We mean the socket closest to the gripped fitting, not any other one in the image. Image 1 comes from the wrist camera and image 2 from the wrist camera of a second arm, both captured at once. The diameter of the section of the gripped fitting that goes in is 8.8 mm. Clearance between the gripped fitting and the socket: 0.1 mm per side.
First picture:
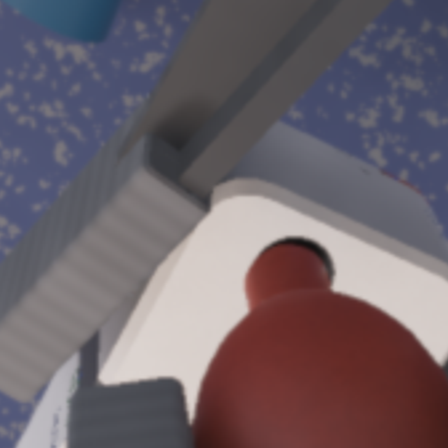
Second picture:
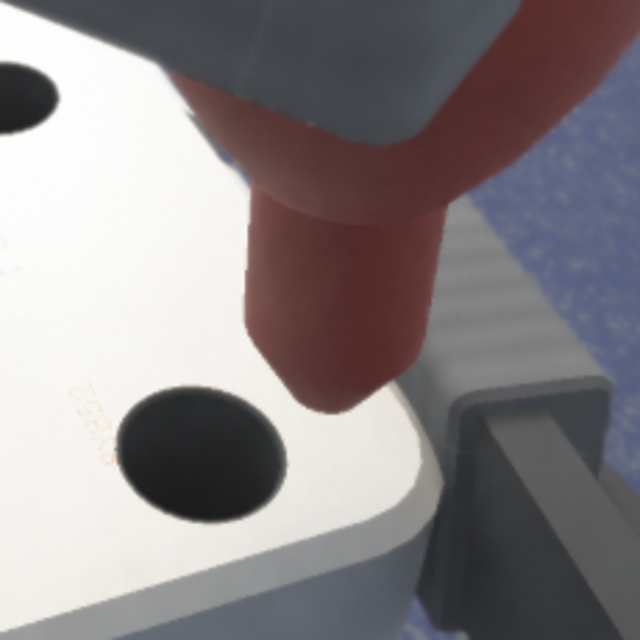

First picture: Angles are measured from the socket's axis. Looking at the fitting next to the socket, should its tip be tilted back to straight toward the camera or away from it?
Its tip should be tilted back away from the camera.

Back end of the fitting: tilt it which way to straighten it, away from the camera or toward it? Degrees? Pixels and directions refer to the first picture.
Toward the camera, 1.9°

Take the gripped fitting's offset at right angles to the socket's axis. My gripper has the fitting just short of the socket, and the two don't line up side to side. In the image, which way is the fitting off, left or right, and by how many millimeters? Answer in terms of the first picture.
Left, 1.0 mm

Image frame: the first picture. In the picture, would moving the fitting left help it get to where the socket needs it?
No

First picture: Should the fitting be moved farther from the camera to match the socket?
Yes

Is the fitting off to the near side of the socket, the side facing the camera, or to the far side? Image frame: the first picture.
near

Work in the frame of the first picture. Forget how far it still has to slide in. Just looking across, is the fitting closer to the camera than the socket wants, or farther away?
closer
